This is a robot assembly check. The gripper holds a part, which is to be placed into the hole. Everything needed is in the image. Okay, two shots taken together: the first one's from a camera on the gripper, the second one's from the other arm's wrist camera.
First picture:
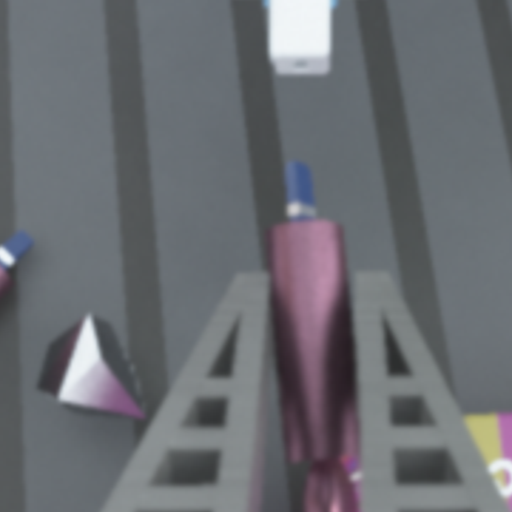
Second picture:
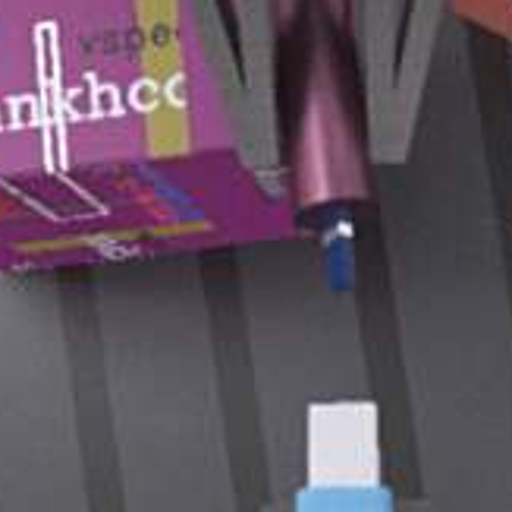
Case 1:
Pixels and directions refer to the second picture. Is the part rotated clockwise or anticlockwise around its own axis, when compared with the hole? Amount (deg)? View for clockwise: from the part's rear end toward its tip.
Hard to tell from this view: somewhere between 0° and 43° anticlockwise. I'd look again from closer, or from another side.
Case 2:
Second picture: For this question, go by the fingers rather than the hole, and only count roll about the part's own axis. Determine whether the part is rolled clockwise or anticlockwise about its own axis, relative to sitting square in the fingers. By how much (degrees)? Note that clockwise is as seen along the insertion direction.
Hard to tell from this view: probably between 7° clockwise and 37° anticlockwise. I'd look again from closer, or from another side.
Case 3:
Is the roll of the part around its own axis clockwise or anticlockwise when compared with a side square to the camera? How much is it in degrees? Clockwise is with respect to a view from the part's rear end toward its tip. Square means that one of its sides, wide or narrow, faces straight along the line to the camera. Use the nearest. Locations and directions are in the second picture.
Can't tell exactly from this view: probably between 19° anticlockwise and 62° anticlockwise. I'd look again from closer, or from another side.
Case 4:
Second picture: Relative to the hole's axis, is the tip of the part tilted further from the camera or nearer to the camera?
Further
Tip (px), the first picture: (297, 163)
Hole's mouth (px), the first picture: (300, 65)
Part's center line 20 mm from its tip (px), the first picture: (310, 301)
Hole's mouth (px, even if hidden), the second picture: (343, 415)
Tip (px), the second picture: (343, 288)
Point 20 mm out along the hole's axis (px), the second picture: (341, 270)
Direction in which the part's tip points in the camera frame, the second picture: [0.12, 0.98, -0.16]
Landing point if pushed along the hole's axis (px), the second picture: (345, 406)
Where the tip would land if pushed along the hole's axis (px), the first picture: (297, 58)
